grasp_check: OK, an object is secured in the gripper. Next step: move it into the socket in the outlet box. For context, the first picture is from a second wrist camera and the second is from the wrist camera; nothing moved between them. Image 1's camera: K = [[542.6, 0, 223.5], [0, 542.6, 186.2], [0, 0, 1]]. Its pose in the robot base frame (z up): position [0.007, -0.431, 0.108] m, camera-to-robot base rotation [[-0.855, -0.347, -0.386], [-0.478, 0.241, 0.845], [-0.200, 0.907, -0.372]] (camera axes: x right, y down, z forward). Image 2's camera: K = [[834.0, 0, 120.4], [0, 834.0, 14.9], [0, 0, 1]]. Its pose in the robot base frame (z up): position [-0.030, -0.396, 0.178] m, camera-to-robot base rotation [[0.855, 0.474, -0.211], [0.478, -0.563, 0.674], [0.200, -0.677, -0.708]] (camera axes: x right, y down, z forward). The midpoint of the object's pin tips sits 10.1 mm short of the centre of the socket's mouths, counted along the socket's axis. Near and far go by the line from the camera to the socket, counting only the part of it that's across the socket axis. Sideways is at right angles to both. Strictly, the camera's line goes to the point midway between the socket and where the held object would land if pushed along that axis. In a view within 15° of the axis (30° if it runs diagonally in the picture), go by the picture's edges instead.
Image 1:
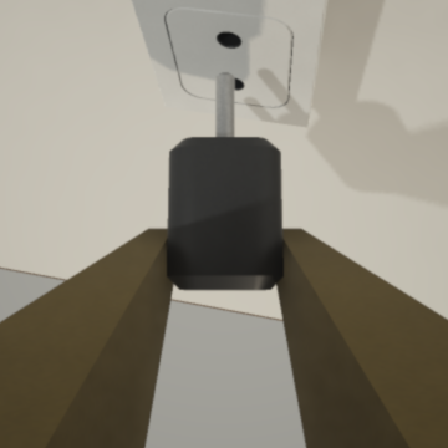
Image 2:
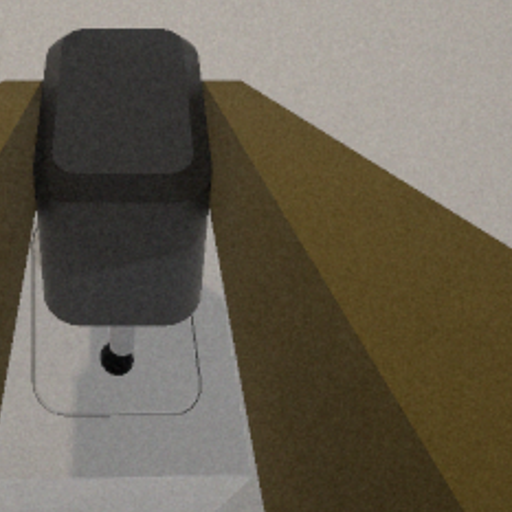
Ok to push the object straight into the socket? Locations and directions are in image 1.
No. Swing the object's rear end 13 degrees left and 10 degrees toward the camera, pivoting on its leading end. Twist it 5 degrees counterclockwise, as seen from its rear end. Move the object 0.28 cm away from the camera. Then slide it straight in.
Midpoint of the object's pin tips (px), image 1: [224, 90]
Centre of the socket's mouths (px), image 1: [231, 63]
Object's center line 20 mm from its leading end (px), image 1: [225, 168]
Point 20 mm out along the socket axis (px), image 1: [215, 129]
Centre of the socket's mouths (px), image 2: [113, 308]
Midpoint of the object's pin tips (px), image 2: [122, 298]
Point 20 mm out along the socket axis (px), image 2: [135, 259]
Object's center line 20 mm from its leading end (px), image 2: [122, 224]
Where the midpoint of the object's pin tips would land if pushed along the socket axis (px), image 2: [111, 322]
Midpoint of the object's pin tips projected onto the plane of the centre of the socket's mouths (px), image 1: [232, 57]
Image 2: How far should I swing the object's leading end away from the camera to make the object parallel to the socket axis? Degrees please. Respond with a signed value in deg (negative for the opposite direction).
6
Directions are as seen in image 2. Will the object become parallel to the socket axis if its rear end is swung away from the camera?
No
